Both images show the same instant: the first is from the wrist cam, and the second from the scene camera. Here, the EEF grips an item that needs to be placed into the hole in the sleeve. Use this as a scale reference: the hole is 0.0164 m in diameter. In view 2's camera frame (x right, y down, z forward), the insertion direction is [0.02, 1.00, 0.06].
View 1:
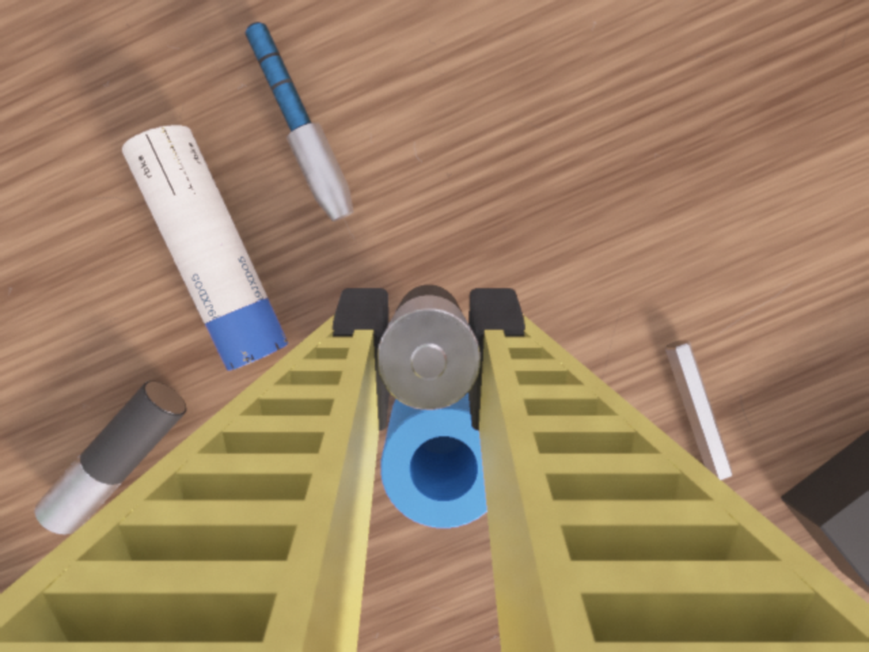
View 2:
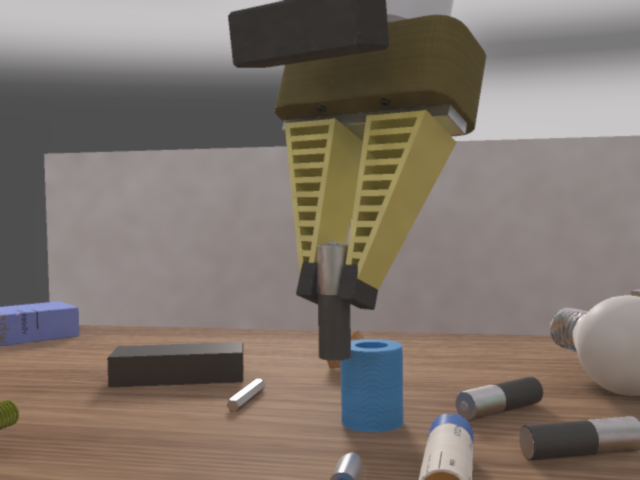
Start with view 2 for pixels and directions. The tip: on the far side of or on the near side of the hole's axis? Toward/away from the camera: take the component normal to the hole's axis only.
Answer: Near side
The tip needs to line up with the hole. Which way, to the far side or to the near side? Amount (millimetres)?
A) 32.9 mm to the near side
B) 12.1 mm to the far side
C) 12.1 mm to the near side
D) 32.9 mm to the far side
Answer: D
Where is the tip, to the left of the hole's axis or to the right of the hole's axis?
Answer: Left
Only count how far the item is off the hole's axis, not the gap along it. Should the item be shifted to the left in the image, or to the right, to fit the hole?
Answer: It should be shifted to the right.
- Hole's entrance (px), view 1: x=443, y=469
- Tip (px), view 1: x=428, y=315
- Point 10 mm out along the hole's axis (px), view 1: x=444, y=487
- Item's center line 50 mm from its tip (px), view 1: x=428, y=360
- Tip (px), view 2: x=334, y=357
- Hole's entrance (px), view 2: x=371, y=345
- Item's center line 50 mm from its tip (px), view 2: x=333, y=244
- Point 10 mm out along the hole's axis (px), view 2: x=371, y=324
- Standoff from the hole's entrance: 1.2 mm
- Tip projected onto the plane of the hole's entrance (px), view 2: x=334, y=360
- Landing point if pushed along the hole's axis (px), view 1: x=428, y=315
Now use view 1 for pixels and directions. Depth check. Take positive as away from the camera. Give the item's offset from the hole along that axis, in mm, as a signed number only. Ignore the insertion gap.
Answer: -37.0
